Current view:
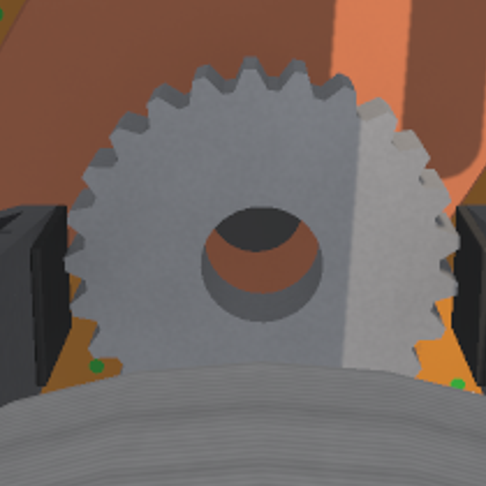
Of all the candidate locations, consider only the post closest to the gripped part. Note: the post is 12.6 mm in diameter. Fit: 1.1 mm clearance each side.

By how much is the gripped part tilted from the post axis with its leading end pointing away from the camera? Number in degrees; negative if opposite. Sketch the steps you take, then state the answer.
Leading end at [261, 239]
10 mm back along its center line: [261, 267]
If it were straight, that would be at [261, 267]
The difference has a component of 0.0 px nearer to the camera
At about 7.88 px/mm, that's 0.0 / 7.88 = 0.0 mm
Its back end leans asin(0.0 / 10) = 0° that way
Answer: 0
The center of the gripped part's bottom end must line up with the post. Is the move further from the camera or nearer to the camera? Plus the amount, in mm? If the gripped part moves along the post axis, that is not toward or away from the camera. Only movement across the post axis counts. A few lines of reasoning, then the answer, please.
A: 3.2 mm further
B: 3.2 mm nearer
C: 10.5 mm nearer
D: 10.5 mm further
Leading end at [261, 239], post at [255, 207]
Gap along the axis ≈ 4.0 mm
Pushed straight on, it lands at [261, 230]
Its miss has a component of 23.0 px further from the camera
Scale that way ≈ 7.2 px/mm
Offset = 23.0 / 7.2 = 3.2 mm
Answer: B
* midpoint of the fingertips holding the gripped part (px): [261, 266]
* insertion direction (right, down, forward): [0.00, -0.22, 0.98]
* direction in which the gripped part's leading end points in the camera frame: [0.00, -0.22, 0.98]
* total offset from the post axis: 3.3 mm
